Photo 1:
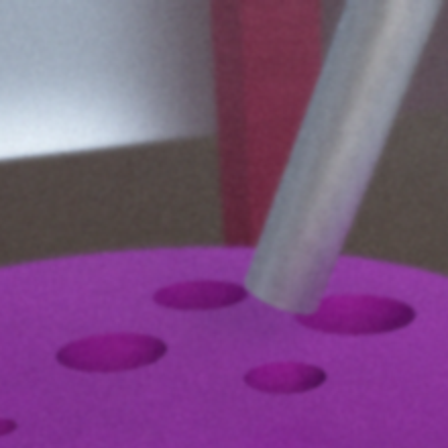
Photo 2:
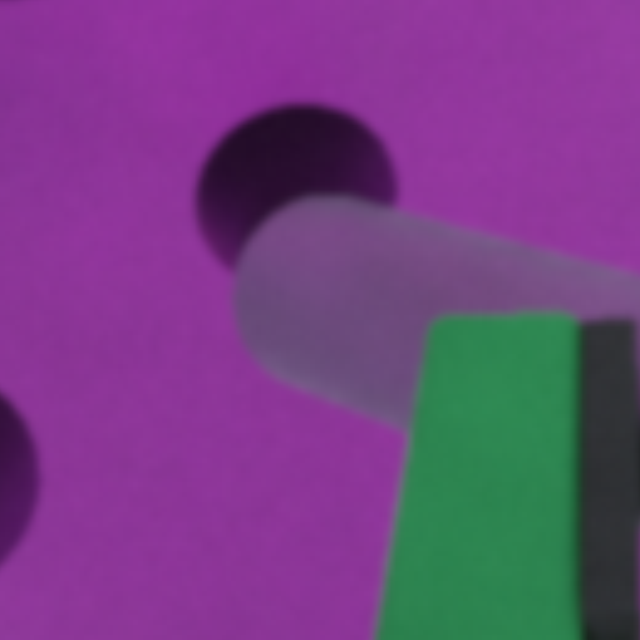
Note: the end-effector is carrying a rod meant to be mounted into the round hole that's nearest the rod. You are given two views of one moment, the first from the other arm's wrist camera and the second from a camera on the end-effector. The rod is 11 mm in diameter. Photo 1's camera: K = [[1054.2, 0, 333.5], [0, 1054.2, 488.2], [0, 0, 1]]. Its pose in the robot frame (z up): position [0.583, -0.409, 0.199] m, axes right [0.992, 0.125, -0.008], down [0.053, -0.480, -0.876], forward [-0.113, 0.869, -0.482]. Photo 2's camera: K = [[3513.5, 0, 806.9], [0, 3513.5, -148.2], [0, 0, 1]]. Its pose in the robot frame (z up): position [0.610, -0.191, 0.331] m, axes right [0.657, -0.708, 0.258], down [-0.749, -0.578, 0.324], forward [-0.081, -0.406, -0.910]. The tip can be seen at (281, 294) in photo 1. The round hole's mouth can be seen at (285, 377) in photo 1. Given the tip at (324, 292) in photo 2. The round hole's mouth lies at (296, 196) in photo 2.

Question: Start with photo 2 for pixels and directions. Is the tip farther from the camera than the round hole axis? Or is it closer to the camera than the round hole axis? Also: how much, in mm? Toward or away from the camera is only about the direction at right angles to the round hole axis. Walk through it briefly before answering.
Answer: Photo 2: tip at (324, 292), round hole at (296, 196)
Photo 1: tip at (281, 294), round hole at (285, 377)
Let g be the gap along the axis, d the offset away from photo 2's camera, and s the offset to the right in photo 2
s ≈ 0.0 mm
In photo 2 it looks 5.6 mm out along the axis: 0.43 g + 0.9 d = 5.6
In photo 1 it looks 11.7 mm out along the axis: 0.92 g - 0.27 d - 0.27 s = 11.7
Solving: g = 12.8 mm, d = 0.1 mm
=> 0.1 mm farther
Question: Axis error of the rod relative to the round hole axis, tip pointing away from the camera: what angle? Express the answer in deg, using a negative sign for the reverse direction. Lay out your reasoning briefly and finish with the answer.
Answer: Tip at (324, 292)
10 mm back along its center line: (389, 314)
If it were straight, that would be at (349, 373)
The difference has a component of 37.3 px closer to the camera
At about 16.34 px/mm, that's 37.3 / 16.34 = 2.3 mm
Its rear end leans asin(2.3 / 10) = 13° that way, so its tip points farther from the camera
=> 13
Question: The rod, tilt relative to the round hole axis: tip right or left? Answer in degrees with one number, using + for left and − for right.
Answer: 17
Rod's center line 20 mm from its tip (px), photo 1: (333, 160)
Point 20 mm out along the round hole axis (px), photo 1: (280, 243)
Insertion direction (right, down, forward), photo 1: [0.01, 0.88, 0.48]
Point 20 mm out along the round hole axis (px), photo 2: (342, 347)
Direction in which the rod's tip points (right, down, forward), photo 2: [-0.47, -0.01, 0.88]
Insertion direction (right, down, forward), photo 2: [-0.26, -0.32, 0.91]
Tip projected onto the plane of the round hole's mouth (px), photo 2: (296, 199)
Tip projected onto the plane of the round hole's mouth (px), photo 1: (283, 377)
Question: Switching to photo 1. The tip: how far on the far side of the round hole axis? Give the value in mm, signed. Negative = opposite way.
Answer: -0.1
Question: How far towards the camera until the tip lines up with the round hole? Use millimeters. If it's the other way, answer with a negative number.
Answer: -0.1
